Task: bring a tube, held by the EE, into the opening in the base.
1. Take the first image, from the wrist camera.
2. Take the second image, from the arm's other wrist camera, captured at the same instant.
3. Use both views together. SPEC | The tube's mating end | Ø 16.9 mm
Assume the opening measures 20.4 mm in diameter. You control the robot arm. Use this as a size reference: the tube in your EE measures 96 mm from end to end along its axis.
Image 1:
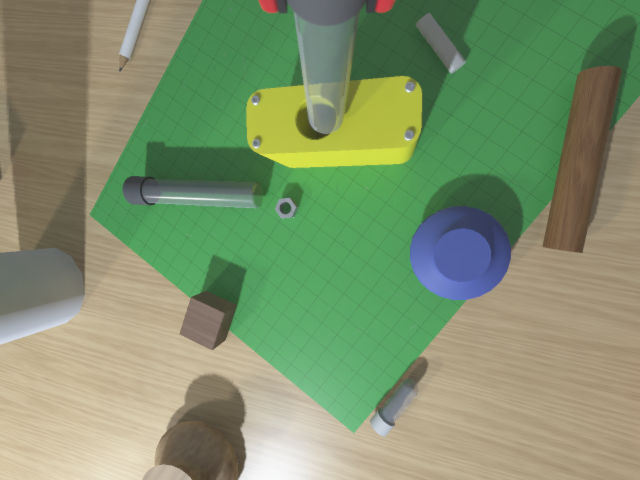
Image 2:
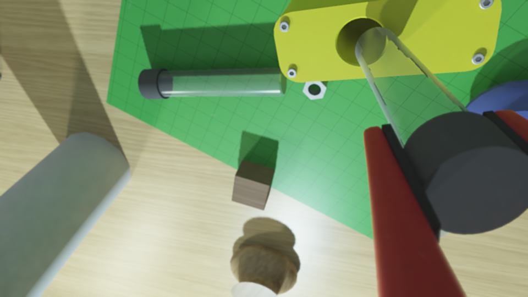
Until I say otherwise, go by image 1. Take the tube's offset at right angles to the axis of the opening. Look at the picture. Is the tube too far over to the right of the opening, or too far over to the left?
right
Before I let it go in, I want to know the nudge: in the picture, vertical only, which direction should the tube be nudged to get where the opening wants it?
Up
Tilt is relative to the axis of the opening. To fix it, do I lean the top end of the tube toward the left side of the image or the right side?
Left side
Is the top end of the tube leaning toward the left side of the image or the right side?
Right side
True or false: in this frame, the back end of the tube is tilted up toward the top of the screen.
True
